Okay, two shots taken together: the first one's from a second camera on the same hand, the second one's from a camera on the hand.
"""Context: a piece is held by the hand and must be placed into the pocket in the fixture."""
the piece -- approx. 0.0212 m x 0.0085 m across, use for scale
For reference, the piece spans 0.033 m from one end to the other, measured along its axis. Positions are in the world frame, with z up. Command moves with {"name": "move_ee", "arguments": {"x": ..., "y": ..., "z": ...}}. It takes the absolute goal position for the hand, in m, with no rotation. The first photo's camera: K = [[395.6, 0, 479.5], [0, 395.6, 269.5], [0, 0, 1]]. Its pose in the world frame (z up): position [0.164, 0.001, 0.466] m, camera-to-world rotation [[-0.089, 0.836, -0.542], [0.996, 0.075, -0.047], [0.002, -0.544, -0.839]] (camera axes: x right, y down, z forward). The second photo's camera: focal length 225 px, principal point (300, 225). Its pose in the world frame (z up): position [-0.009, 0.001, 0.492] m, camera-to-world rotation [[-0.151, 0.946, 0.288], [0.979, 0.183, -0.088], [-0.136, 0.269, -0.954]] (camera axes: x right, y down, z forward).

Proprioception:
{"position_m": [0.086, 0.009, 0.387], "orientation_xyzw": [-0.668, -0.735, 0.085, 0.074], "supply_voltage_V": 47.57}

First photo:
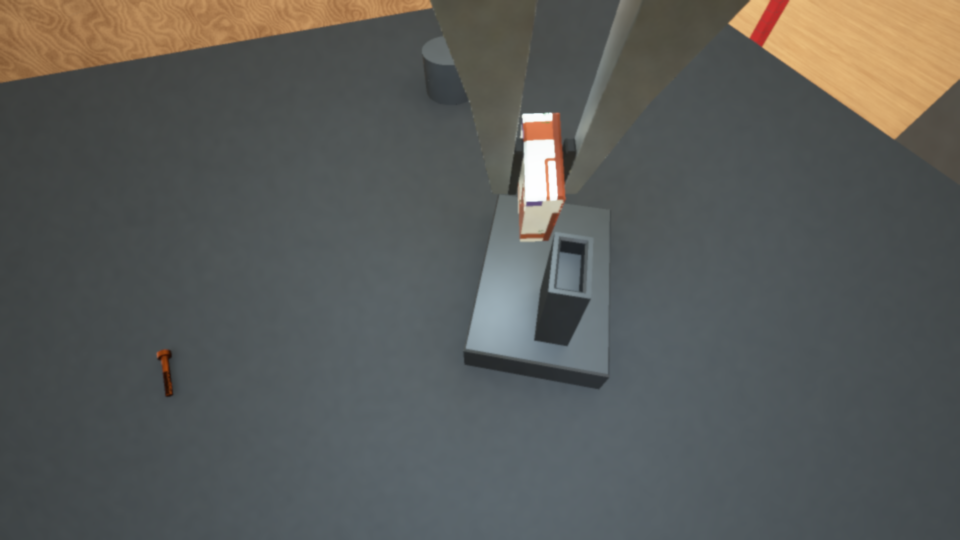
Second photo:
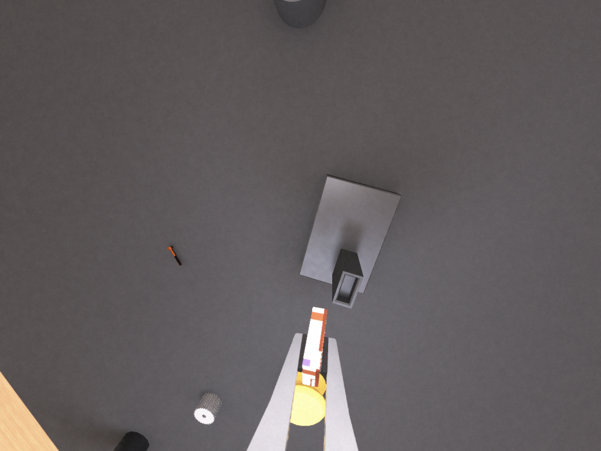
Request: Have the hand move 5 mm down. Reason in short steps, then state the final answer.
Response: Now at [0.086, 0.009, 0.387]
Move by [0.000, 0.000, -0.005]
x: 0.086 + 0.000 = 0.086
y: 0.009 + 0.000 = 0.009
z: 0.387 - 0.005 = 0.382
Final answer: {"name": "move_ee", "arguments": {"x": 0.086, "y": 0.009, "z": 0.382}}

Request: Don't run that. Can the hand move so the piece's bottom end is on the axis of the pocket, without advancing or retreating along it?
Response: {"name": "move_ee", "arguments": {"x": 0.083, "y": 0.027, "z": 0.387}}
